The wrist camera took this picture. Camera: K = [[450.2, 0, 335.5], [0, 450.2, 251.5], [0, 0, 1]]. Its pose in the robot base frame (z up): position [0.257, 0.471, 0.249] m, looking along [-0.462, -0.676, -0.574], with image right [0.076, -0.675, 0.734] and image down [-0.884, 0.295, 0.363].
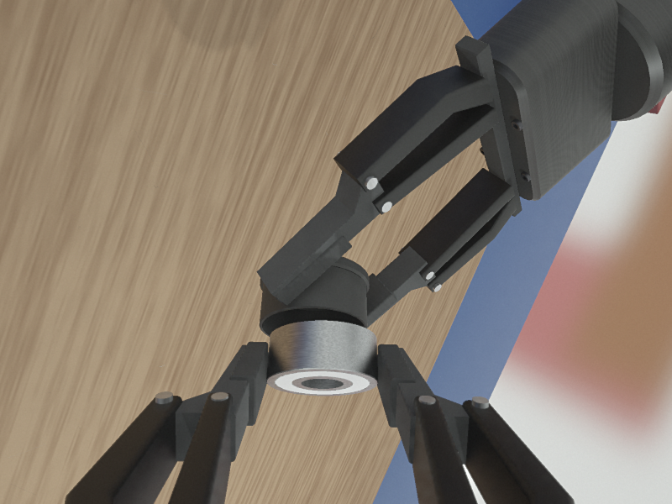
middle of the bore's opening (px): (313, 328)
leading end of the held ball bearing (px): (323, 339)
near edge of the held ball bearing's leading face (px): (324, 320)
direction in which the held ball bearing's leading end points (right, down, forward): [0.01, -0.87, 0.50]
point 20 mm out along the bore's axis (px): (311, 375)
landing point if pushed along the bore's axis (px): (323, 323)
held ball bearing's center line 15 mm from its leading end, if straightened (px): (322, 376)
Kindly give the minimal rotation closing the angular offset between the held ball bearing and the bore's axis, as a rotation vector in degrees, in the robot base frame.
[0, 1, -1]
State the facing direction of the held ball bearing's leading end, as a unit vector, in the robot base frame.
[0.54, -0.60, -0.60]
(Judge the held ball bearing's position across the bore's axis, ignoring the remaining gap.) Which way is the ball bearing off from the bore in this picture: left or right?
right
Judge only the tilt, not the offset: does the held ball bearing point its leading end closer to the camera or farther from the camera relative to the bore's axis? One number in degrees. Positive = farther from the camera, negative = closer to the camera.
-1
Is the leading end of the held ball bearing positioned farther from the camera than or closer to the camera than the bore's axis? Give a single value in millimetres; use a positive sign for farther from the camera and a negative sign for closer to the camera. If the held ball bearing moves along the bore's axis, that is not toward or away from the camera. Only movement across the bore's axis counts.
-7
